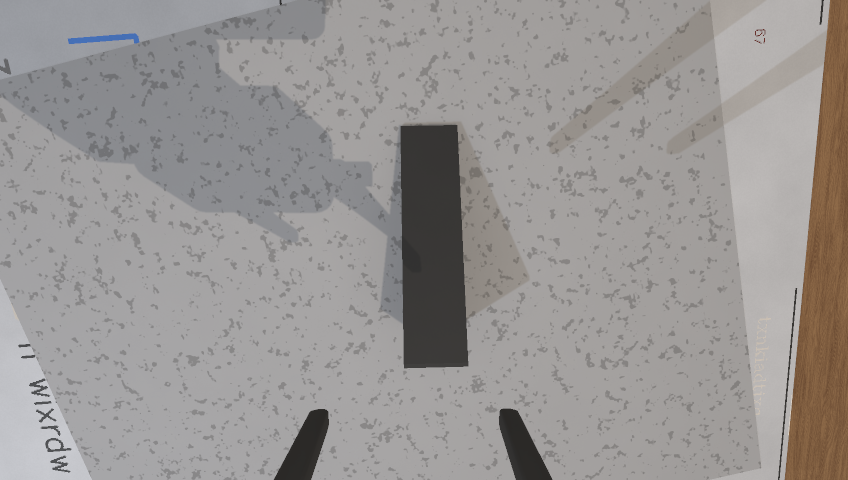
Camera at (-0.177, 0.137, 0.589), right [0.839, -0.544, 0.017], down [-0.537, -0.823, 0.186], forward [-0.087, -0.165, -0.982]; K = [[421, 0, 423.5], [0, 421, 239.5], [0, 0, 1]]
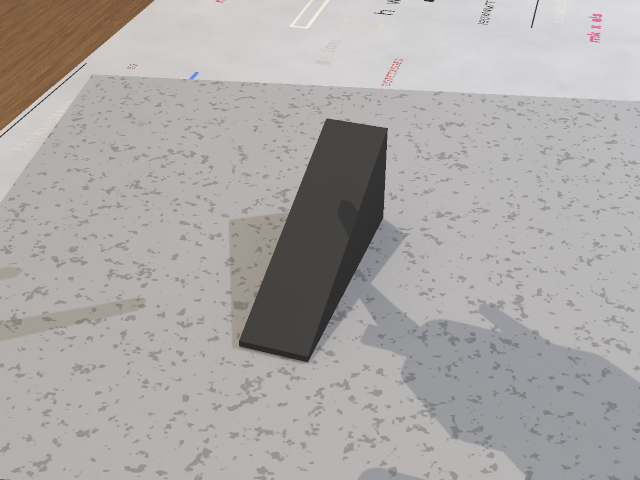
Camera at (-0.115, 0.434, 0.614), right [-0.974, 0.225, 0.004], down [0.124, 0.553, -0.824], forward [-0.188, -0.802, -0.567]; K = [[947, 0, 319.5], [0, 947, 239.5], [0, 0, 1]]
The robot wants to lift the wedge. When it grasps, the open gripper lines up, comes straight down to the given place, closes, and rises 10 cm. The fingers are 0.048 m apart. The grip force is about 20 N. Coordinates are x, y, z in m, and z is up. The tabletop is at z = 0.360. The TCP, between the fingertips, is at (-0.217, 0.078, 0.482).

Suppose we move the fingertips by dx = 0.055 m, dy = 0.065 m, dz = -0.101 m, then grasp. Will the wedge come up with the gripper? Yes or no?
No
